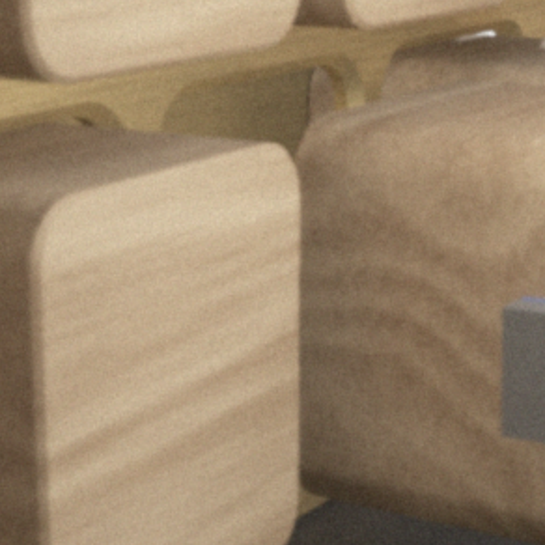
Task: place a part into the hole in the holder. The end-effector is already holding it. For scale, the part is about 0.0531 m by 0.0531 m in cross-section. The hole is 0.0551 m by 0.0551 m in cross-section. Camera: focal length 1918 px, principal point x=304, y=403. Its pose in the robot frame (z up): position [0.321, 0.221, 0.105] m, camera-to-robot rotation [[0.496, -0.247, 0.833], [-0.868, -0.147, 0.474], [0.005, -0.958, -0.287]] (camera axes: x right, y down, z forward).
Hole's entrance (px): x=269, y=267
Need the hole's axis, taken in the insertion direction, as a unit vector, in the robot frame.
[0.00, 1.00, 0.00]
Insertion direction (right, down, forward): [-0.87, -0.15, 0.47]
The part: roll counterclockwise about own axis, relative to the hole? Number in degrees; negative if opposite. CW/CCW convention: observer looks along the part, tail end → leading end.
1
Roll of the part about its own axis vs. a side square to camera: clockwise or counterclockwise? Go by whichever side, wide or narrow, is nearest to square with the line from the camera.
Counterclockwise
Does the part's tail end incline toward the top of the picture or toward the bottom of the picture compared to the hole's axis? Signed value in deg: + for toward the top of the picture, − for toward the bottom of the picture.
-1
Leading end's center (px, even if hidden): x=390, y=279
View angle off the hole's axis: 60 degrees
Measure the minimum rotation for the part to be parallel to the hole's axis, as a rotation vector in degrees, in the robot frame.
[0, 0, 3]
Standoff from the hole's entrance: 19 mm
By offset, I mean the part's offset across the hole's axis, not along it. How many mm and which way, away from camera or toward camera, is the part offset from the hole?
2 mm away from the camera.
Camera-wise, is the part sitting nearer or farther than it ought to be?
farther
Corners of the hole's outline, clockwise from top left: x=162, y=102, x=359, y=61, x=355, y=399, x=169, y=496
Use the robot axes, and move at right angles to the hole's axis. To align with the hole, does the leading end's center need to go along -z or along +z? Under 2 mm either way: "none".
none
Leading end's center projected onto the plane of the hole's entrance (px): x=276, y=264
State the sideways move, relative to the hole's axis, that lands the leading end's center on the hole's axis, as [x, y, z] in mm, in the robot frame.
[-2.0, 0.0, 0.0]
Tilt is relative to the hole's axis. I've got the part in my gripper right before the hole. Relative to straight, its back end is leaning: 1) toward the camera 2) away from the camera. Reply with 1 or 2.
1
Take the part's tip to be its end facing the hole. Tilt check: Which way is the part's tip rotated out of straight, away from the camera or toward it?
The tip is rotated 3° away from the camera.
